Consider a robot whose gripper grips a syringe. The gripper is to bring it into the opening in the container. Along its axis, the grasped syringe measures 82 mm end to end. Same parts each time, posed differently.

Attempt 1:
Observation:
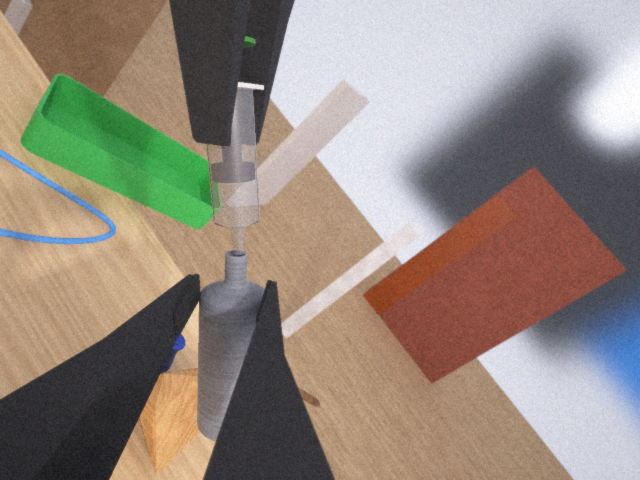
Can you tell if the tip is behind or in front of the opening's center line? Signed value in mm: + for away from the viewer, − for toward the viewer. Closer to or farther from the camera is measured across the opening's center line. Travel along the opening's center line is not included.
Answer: -1
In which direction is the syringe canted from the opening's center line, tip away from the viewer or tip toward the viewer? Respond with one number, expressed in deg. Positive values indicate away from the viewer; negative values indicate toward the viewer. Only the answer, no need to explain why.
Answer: 1
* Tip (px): [239, 253]
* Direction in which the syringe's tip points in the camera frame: [0.00, 0.95, 0.32]

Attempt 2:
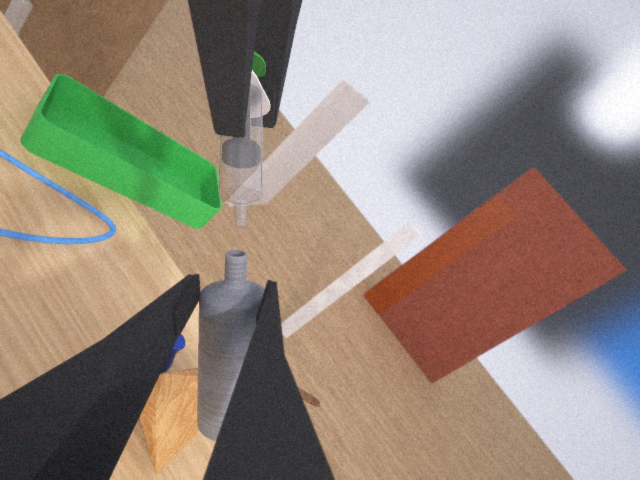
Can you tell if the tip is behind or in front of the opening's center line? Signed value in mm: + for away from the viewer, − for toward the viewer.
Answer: 1
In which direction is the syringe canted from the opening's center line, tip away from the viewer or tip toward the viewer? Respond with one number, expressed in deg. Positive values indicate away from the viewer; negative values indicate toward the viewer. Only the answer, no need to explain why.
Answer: -34
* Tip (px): [240, 227]
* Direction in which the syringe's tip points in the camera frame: [0.04, 0.96, -0.28]

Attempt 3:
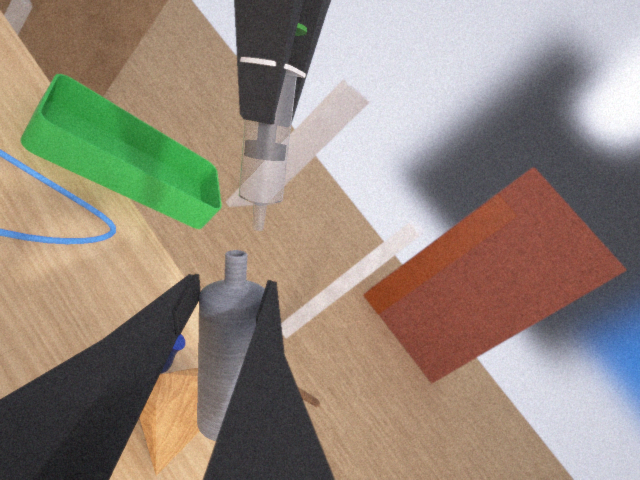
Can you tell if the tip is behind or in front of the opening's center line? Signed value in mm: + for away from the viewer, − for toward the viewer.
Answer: 7
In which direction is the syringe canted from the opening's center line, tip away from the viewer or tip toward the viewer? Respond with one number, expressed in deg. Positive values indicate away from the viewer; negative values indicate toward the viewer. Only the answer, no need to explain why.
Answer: 1
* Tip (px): [257, 229]
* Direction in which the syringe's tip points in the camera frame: [-0.14, 0.94, 0.30]

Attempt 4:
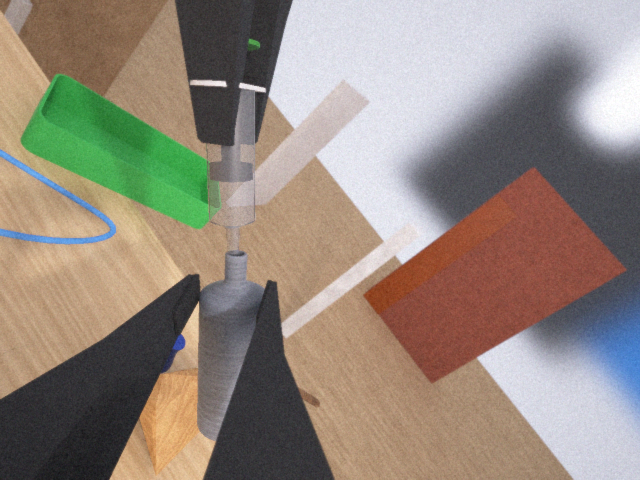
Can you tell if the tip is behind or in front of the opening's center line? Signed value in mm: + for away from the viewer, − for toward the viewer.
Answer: 1
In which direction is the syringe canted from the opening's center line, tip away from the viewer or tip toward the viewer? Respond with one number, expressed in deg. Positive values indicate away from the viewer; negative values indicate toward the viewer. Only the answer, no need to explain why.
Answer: 0
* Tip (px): [233, 252]
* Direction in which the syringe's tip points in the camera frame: [-0.05, 0.95, 0.31]

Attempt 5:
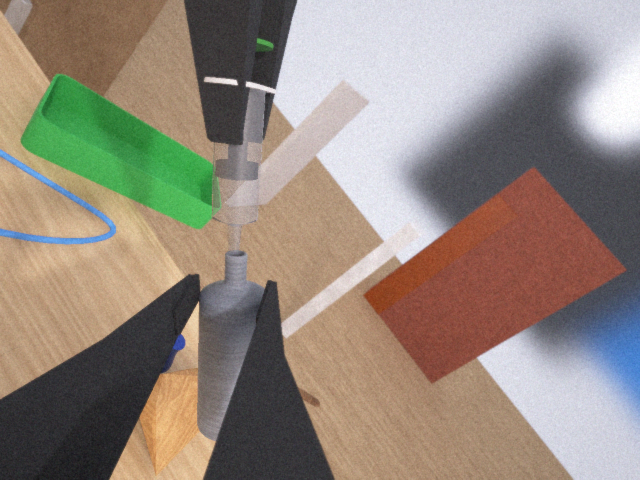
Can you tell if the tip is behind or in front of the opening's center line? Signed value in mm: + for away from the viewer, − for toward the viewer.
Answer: 1
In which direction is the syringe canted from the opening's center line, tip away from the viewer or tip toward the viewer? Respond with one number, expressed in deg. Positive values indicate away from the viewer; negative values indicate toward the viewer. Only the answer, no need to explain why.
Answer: 0
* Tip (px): [233, 250]
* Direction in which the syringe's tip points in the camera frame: [-0.11, 0.95, 0.29]

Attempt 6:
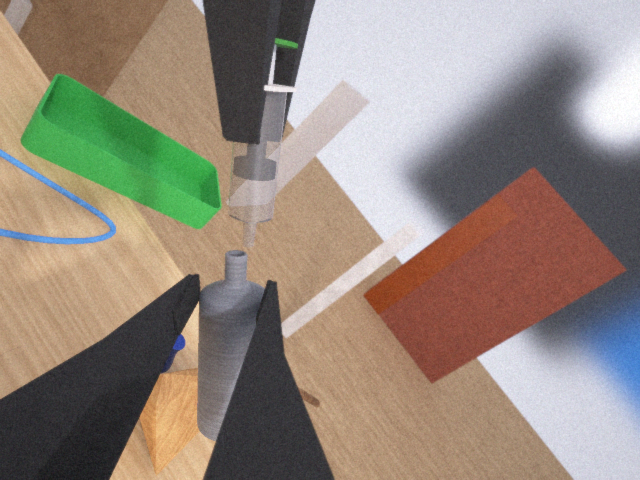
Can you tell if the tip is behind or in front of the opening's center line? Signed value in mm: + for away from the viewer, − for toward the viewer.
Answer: 4
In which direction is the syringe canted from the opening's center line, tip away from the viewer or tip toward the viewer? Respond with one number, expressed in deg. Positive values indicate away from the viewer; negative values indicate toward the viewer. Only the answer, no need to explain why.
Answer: 6
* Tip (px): [247, 245]
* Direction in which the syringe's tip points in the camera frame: [-0.15, 0.91, 0.38]

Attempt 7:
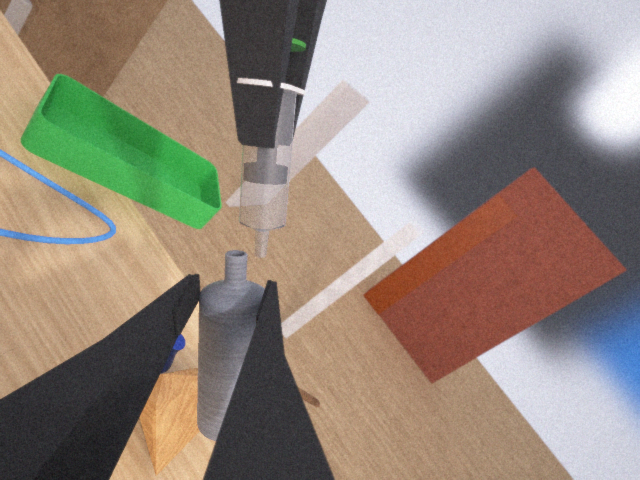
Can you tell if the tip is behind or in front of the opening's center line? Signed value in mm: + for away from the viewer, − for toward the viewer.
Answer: -6
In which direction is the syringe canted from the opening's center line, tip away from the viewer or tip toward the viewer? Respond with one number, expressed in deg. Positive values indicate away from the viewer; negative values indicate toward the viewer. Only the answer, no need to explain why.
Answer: 0
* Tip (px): [260, 255]
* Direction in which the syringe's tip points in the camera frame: [-0.11, 0.95, 0.29]

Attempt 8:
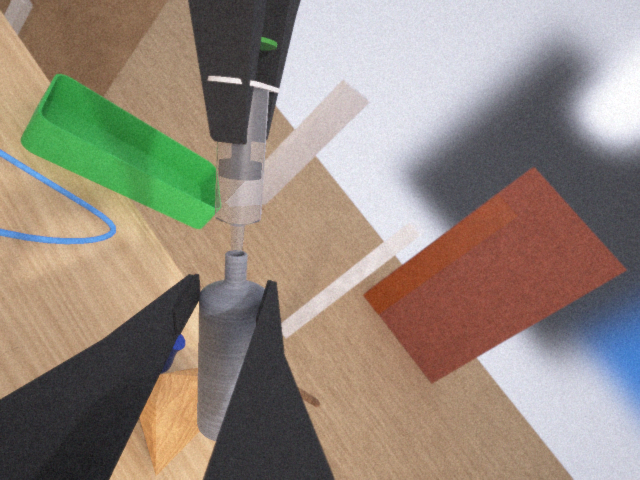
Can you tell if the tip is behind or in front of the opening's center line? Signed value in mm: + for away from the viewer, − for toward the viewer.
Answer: 0
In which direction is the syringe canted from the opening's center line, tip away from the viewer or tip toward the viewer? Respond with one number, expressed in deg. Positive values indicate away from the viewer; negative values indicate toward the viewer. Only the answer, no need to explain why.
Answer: 0
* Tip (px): [236, 250]
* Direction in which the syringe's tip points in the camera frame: [-0.11, 0.95, 0.29]
